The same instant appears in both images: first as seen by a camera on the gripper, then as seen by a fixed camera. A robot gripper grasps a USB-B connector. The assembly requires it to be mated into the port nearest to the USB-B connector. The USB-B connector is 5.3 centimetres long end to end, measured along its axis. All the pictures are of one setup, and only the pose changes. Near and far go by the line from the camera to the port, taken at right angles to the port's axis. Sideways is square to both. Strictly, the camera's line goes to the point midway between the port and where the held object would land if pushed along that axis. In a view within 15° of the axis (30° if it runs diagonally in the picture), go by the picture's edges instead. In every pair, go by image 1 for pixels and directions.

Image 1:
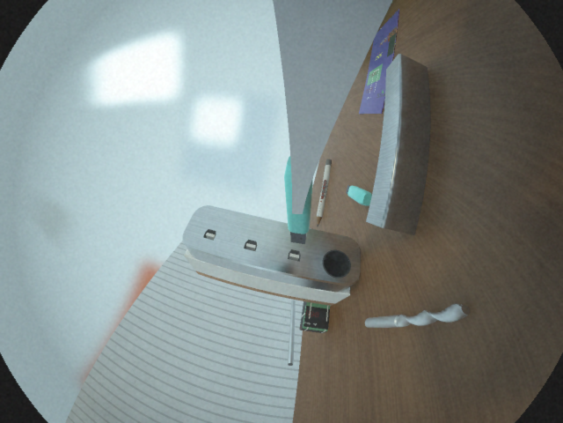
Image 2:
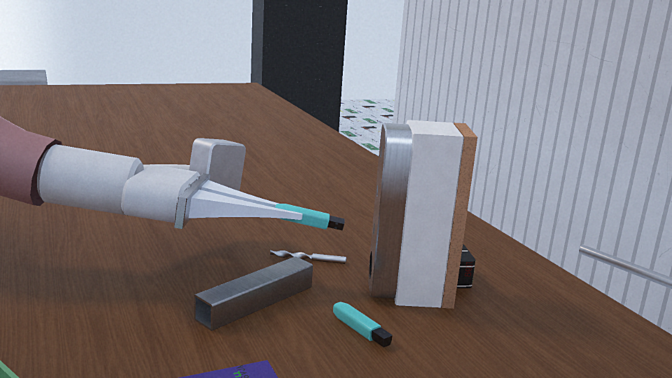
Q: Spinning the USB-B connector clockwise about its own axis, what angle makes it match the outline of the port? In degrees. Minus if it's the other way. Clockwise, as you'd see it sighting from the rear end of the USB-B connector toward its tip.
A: -2
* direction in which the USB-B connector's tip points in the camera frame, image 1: [0.07, 0.64, 0.77]

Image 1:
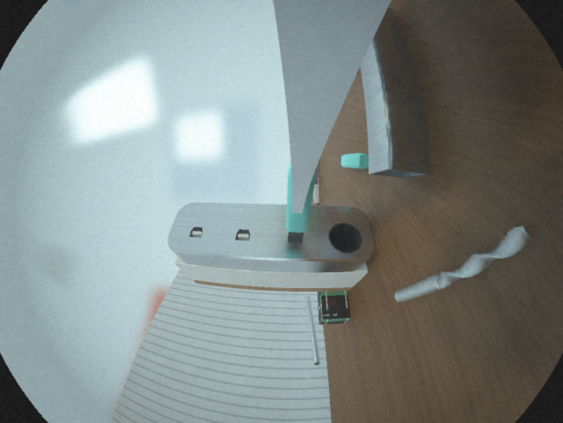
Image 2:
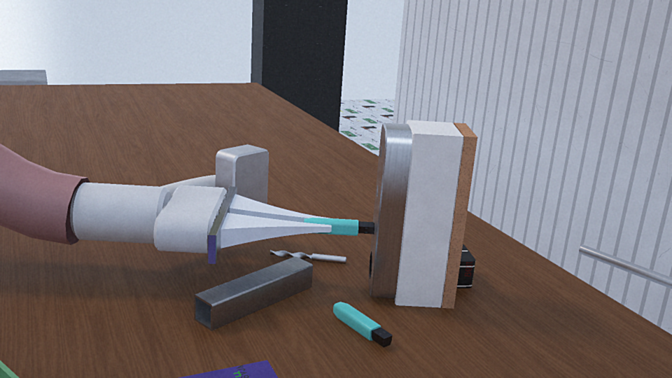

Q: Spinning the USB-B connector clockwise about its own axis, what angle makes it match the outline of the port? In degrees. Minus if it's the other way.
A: 0

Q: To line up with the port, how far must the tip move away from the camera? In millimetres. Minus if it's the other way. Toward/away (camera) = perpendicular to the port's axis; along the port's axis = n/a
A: 0.0
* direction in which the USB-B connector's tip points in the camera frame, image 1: [0.00, 0.62, 0.78]

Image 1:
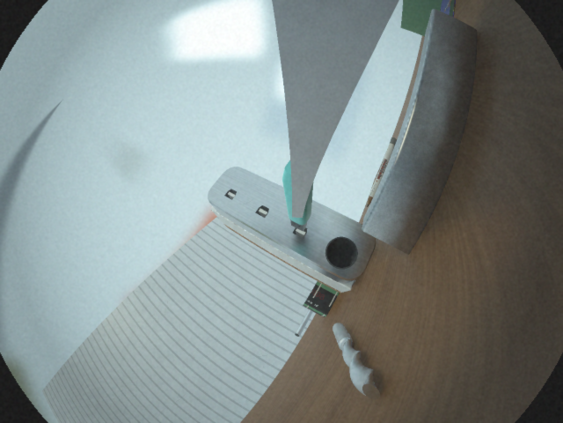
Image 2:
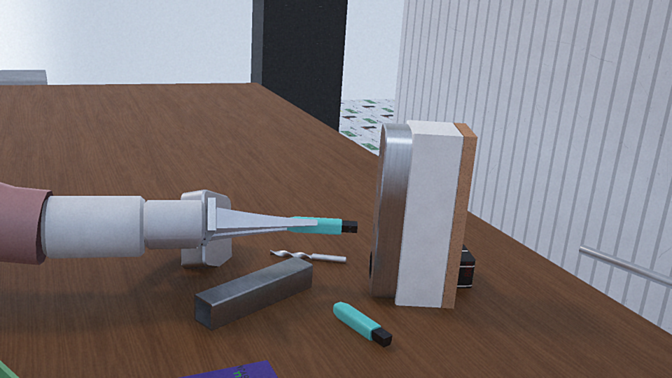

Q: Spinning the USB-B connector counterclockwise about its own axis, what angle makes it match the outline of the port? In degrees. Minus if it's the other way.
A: 0

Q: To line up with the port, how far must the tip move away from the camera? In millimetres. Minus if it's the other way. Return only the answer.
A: 0.0
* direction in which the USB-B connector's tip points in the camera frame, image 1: [0.10, 0.44, 0.89]
